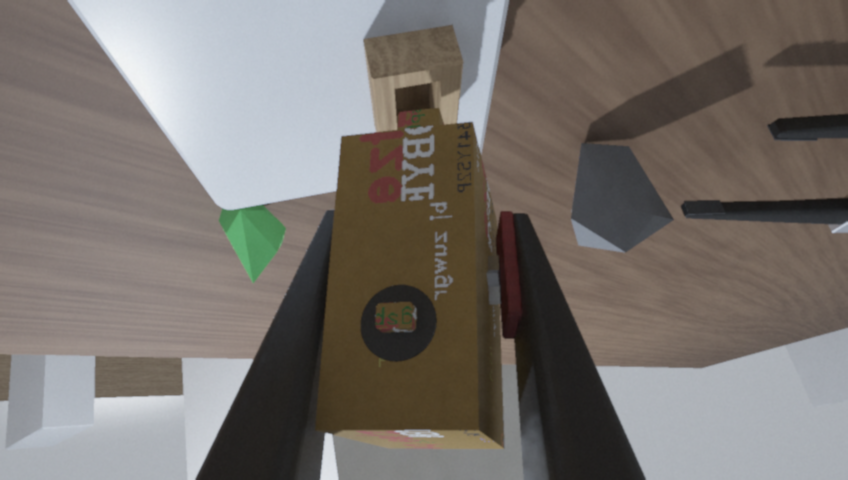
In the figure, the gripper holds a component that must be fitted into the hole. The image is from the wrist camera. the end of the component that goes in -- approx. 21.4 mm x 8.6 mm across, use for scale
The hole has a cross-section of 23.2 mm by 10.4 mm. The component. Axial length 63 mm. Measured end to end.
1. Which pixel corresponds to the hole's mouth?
x=418, y=116
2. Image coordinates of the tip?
x=429, y=137
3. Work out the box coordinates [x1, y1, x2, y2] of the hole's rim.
[394, 80, 441, 147]
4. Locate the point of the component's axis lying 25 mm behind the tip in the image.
x=427, y=242
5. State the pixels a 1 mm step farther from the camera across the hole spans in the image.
2.5
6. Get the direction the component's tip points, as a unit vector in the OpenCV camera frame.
[0.02, -0.92, 0.39]
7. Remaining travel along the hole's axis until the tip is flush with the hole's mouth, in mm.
9.5 mm
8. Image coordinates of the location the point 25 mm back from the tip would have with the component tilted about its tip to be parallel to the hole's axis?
x=455, y=240
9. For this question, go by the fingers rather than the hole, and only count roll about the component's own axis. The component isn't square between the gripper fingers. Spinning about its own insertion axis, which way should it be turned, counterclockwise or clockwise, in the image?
clockwise
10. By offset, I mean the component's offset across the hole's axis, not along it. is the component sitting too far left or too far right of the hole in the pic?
too far right
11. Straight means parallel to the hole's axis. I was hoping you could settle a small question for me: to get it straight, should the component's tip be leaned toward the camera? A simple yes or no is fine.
Yes
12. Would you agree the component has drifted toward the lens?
Yes
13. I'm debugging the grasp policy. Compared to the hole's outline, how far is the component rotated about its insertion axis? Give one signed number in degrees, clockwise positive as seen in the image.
-13°
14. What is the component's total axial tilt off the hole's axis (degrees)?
13
